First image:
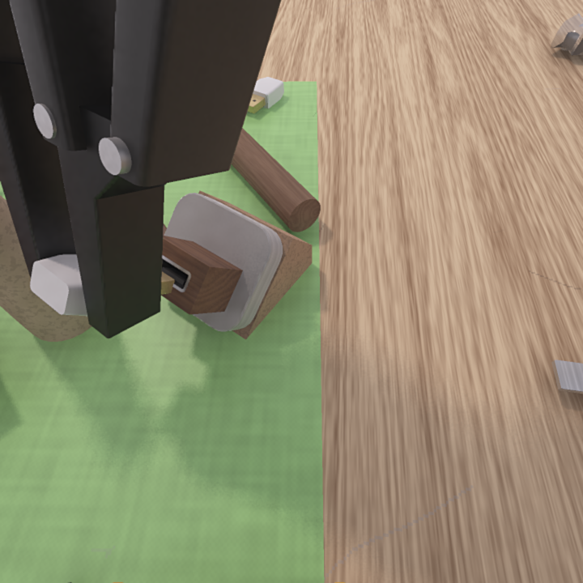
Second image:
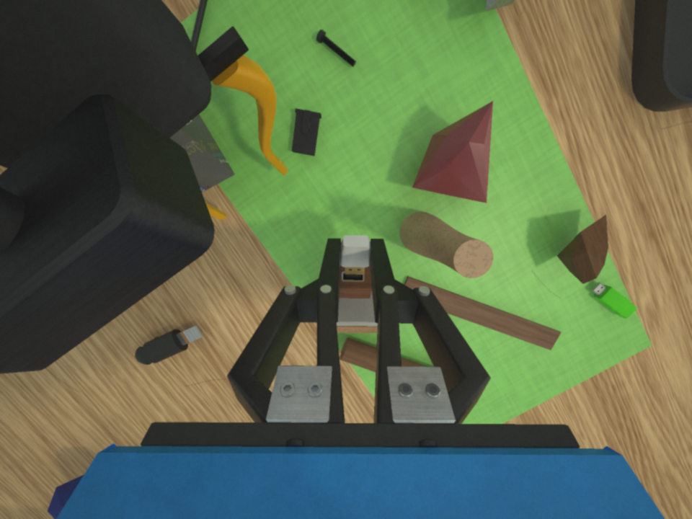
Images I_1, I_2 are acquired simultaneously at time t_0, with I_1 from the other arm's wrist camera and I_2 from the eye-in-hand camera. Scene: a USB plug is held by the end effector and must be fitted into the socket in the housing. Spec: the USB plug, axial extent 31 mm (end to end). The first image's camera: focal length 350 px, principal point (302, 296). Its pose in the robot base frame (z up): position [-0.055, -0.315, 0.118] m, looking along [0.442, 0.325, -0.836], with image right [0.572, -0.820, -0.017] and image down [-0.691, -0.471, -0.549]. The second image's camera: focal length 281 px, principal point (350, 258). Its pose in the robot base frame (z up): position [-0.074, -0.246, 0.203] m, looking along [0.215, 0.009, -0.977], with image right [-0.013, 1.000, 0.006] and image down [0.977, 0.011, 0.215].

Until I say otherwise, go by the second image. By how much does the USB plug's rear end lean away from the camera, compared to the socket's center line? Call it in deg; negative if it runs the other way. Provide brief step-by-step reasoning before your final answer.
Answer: Tip at (354, 271)
30 mm back along its center line: (356, 242)
If it were straight, that would be at (355, 248)
The difference has a component of 6.3 px further from the camera
At about 1.64 px/mm, that's 6.3 / 1.64 = 3.8 mm
Its rear end leans asin(3.8 / 30) = 7° that way, so its tip points nearer to the camera
Final answer: 7
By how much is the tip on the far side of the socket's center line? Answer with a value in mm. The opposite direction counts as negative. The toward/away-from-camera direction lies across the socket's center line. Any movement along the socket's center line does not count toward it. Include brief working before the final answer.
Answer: The second image: tip at (354, 271), socket at (353, 276)
The first image: tip at (159, 277), socket at (171, 273)
Let g be the gap along the axis, d the offset away from the second image's camera, and s the offset to the right in the second image
s ≈ 0.7 mm
In the second image it looks 3.2 mm out along the axis: 0.39 g + 0.92 d = 3.2
In the first image it looks 3.3 mm out along the axis: 0.68 g + 0.33 d + 0.66 s = 3.3
Solving: g = 3.1 mm, d = 2.2 mm
Final answer: 2.2
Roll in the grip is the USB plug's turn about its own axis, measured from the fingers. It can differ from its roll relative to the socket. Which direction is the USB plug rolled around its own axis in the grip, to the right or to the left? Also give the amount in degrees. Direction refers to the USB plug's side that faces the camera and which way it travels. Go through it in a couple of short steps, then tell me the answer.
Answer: Across its tip, its midline runs from (344, 271) to (364, 271)
Square in the fingers, that would run from (344, 271) to (364, 271)
So it's rolled about 0°
Final answer: 0°
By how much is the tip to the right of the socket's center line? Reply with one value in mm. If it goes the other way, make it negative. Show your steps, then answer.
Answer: Tip at (354, 271), socket at (353, 276)
Gap along the axis ≈ 3.3 mm
Pushed straight in, it lands at (354, 273)
Its miss has a component of 1.1 px to the right
Scale that way ≈ 1.58 px/mm
Offset = 1.1 / 1.58 = 0.7 mm
Final answer: 0.7
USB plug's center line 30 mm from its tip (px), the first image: (53, 287)
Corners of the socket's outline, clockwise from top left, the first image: (160, 257), (189, 275), (183, 289), (154, 271)
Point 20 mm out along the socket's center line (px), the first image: (115, 269)
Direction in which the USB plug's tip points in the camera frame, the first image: [0.43, -0.12, 0.90]
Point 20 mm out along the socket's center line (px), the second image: (353, 262)
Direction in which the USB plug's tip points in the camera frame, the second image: [-0.02, 0.56, 0.83]
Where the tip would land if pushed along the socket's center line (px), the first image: (167, 277)
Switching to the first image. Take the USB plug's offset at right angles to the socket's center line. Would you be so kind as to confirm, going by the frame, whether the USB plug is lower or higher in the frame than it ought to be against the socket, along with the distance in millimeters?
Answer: Lower, 1.5 mm
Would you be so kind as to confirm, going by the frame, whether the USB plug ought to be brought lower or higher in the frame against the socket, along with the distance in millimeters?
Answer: Higher, 1.5 mm
